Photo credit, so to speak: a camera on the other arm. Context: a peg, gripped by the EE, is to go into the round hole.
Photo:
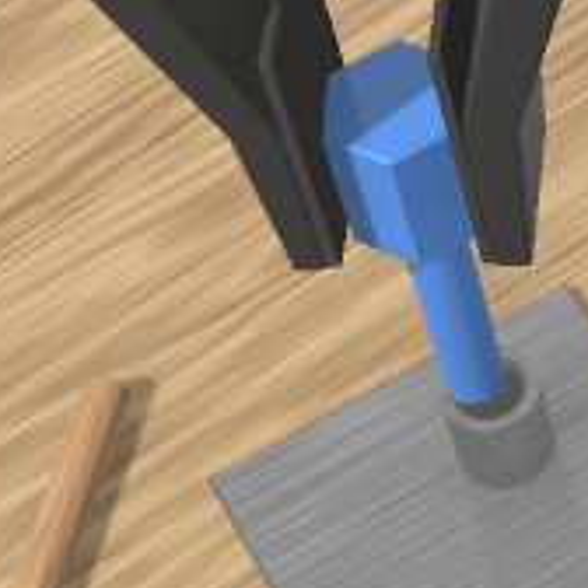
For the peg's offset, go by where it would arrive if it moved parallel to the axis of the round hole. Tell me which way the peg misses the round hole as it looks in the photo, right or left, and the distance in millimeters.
Left, 1.5 millimeters

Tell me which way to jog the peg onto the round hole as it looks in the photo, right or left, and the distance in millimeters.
Right, 1.5 millimeters

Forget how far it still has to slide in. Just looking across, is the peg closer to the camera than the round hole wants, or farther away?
farther away

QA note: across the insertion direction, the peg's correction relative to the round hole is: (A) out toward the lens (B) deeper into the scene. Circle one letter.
A

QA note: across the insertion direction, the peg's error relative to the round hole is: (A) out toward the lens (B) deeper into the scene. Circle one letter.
B
